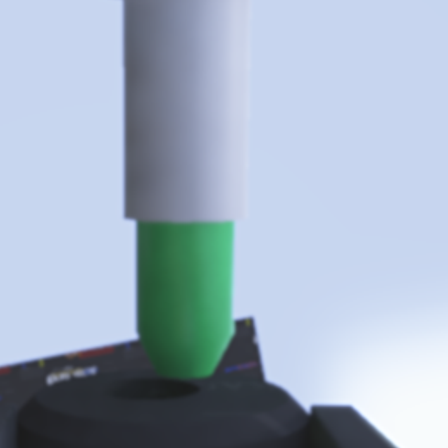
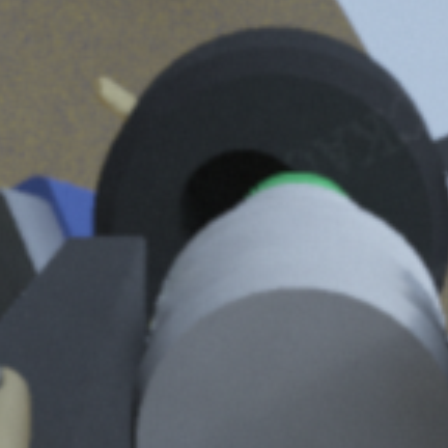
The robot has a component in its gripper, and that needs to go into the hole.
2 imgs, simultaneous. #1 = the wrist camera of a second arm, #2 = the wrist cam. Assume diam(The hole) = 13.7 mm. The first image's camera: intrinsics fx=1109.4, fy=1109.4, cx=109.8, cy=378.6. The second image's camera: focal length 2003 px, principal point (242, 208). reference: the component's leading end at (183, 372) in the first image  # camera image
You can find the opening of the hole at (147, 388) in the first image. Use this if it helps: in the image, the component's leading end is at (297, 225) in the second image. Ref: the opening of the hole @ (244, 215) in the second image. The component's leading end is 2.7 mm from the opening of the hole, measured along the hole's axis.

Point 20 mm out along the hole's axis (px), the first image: (147, 234)
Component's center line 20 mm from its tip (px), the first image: (185, 213)
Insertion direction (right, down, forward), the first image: [0.01, 0.98, 0.20]
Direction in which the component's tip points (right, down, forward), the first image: [0.01, 0.98, 0.20]
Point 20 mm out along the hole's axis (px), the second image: (238, 256)
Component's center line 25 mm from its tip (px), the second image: (297, 279)
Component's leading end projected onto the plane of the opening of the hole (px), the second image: (297, 220)
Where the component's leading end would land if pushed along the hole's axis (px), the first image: (183, 393)
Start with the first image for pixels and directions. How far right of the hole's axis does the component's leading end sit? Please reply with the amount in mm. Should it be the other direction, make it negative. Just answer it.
4.6
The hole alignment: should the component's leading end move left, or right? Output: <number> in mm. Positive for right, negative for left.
-4.6
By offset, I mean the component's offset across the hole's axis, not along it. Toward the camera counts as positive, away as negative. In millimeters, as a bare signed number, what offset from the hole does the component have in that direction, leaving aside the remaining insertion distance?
2.8
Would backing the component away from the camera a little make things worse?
No
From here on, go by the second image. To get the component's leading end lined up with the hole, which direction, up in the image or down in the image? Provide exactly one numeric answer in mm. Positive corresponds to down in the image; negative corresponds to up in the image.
-0.5
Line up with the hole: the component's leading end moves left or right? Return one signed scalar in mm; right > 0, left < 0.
-5.4
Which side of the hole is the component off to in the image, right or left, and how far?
Right, 5.4 mm
